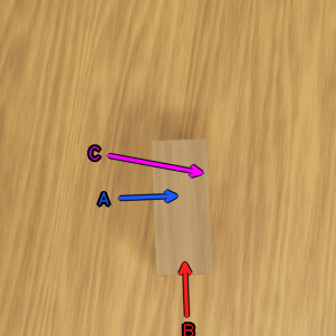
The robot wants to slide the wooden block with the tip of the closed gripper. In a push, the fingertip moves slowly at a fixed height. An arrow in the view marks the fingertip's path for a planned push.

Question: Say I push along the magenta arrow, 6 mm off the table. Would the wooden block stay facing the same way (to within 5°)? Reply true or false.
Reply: false
